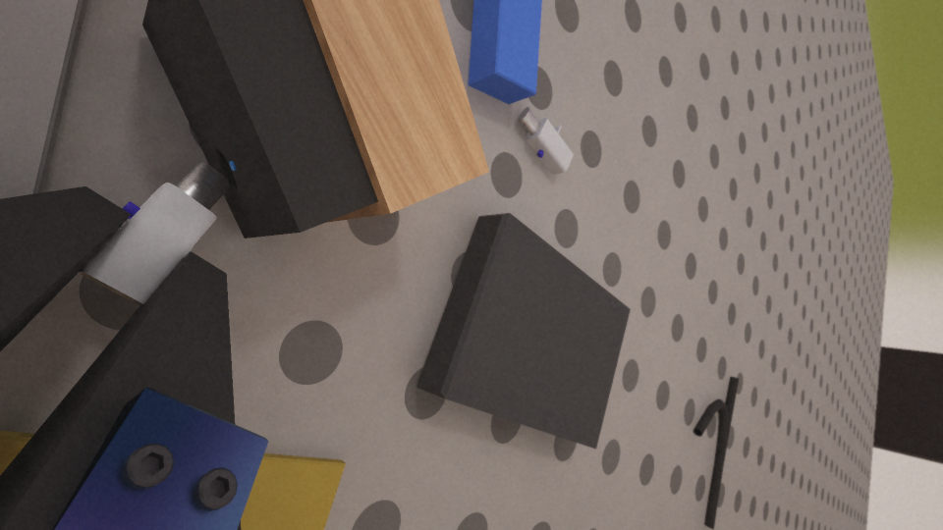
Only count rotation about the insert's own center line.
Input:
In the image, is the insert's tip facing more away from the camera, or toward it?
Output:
away
